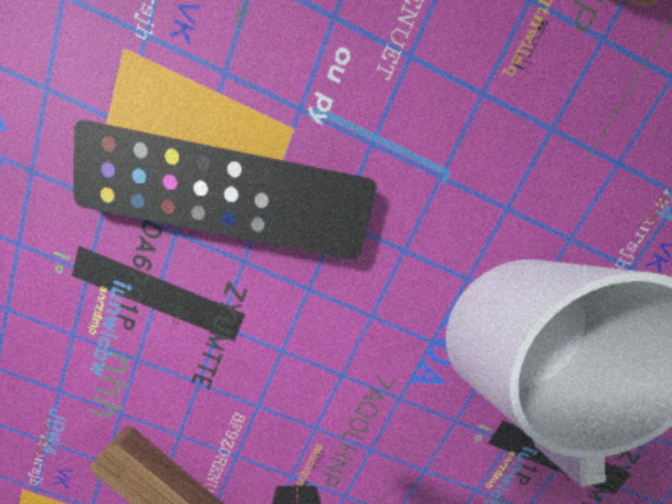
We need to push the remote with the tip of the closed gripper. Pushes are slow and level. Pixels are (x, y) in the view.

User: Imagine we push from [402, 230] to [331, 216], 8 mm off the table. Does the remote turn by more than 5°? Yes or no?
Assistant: No
